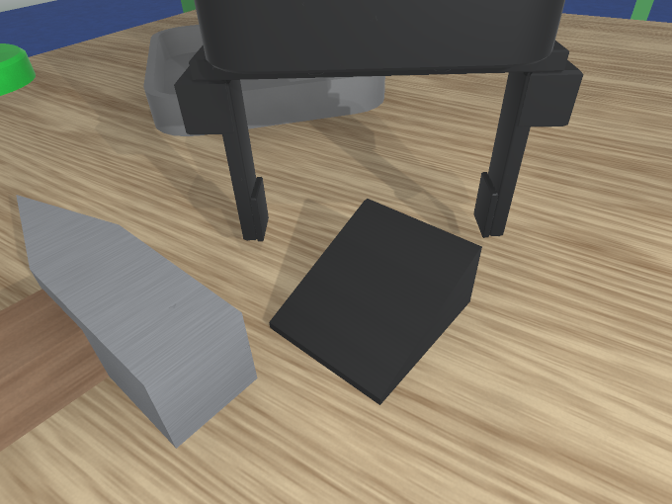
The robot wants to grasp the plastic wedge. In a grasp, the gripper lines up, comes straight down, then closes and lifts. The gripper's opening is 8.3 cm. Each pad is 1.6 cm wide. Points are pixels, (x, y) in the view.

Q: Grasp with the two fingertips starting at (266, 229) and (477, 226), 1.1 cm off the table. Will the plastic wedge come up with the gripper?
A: No.
